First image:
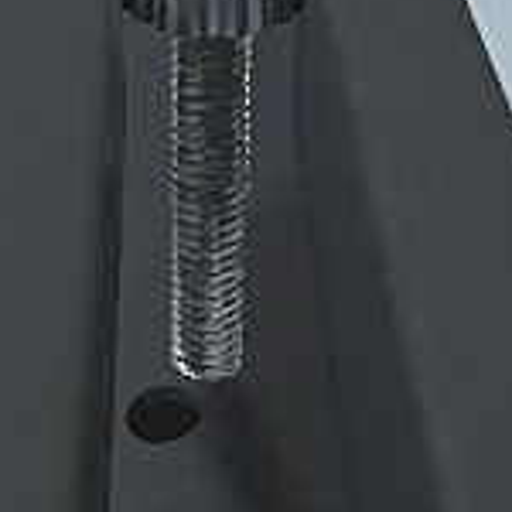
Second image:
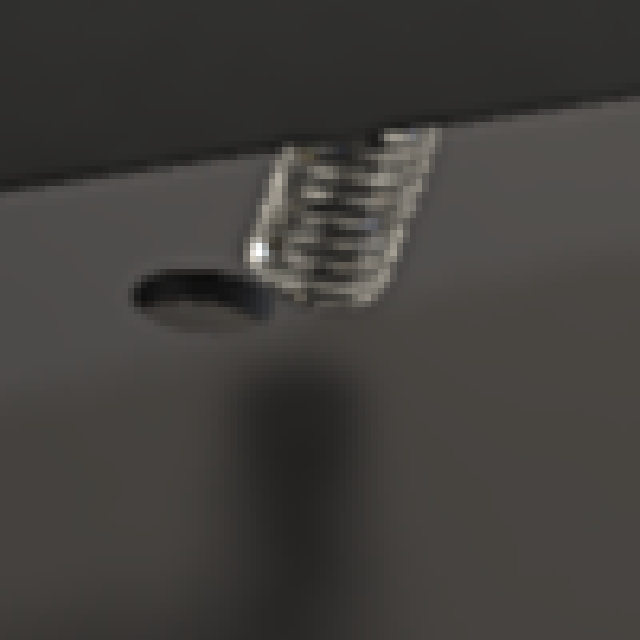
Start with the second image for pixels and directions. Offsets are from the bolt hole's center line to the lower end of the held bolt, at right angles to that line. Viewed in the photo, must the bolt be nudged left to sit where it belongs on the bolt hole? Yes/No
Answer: Yes

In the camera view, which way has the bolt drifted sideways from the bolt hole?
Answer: To the right

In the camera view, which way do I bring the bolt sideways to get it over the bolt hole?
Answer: To the left

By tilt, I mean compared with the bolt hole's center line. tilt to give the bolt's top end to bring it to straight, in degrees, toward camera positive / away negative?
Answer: -5°

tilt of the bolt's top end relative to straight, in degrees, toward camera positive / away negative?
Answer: +5°

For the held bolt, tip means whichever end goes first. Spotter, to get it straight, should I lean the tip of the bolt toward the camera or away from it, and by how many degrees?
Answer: Toward the camera, 5°

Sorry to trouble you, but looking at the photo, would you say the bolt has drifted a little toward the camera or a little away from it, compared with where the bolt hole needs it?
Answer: toward

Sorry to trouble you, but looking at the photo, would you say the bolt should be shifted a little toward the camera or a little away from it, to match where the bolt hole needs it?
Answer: away

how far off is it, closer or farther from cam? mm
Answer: closer, 1.7 mm

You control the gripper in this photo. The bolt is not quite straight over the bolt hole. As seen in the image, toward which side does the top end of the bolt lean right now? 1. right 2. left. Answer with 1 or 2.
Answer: 1

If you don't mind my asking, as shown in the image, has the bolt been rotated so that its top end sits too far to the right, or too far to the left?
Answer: Its top end sits 8° too far to the right.

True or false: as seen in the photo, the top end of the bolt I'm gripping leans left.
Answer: False
